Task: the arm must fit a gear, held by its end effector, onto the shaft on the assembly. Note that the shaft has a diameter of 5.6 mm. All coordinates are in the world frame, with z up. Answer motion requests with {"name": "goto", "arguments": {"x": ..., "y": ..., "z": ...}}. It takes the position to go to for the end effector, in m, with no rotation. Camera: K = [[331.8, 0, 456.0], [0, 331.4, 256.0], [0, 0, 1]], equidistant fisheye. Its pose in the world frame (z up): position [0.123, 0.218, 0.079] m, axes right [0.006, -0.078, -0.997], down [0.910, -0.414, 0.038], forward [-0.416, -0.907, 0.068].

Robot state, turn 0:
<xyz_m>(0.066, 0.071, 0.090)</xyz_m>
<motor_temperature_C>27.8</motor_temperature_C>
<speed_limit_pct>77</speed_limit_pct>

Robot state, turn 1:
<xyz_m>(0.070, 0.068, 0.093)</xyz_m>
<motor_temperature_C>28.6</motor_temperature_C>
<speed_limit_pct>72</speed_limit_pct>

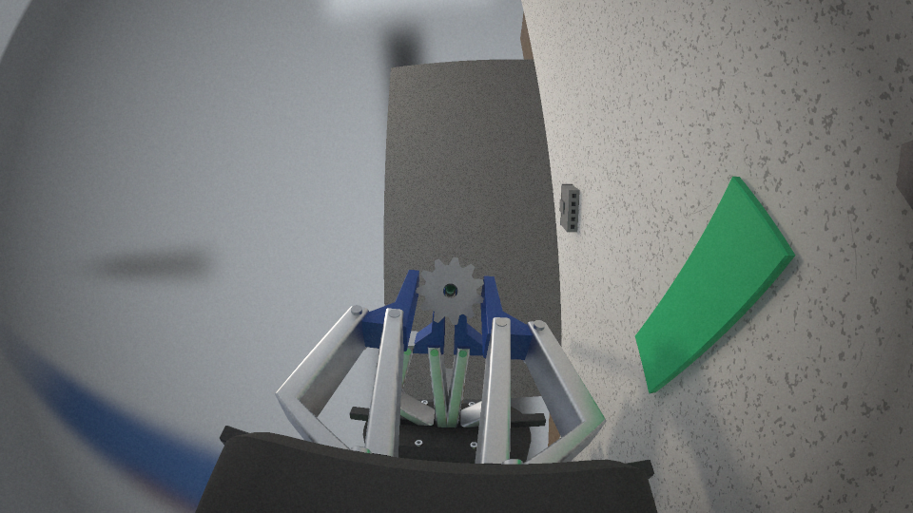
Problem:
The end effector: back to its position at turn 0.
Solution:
{"name": "goto", "arguments": {"x": 0.066, "y": 0.071, "z": 0.090}}

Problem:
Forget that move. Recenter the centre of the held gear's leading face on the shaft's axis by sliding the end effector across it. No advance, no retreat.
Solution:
{"name": "goto", "arguments": {"x": 0.067, "y": 0.069, "z": 0.093}}

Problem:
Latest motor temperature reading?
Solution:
28.6 C
